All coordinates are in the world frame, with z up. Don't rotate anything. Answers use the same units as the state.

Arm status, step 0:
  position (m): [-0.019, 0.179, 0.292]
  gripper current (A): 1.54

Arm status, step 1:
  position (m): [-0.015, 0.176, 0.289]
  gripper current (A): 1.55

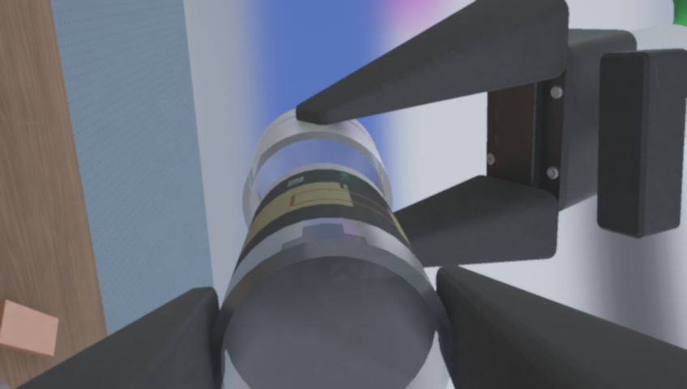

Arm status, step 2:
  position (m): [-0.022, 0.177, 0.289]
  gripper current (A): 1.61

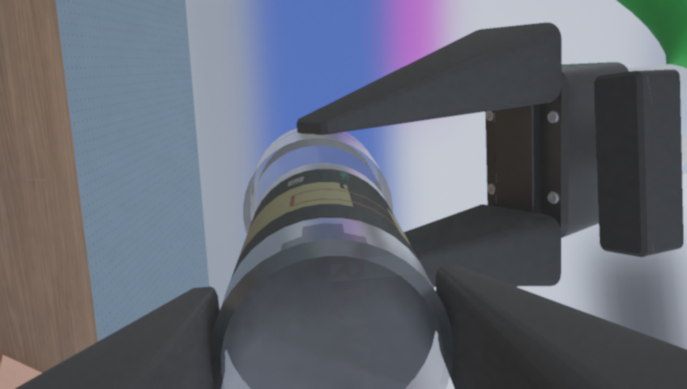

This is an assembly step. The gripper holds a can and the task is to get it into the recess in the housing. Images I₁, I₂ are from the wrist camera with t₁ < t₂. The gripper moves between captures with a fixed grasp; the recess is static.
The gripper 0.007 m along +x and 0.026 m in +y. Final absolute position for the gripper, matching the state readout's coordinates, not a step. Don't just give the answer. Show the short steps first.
Now at [-0.022, 0.177, 0.289]
Move by [0.007, 0.026, 0.000]
x: -0.022 + 0.007 = -0.015
y: 0.177 + 0.026 = 0.203
z: 0.289 + 0.000 = 0.289
So: [-0.015, 0.203, 0.289]
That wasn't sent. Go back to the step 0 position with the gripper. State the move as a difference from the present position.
[0.003, 0.002, 0.003]
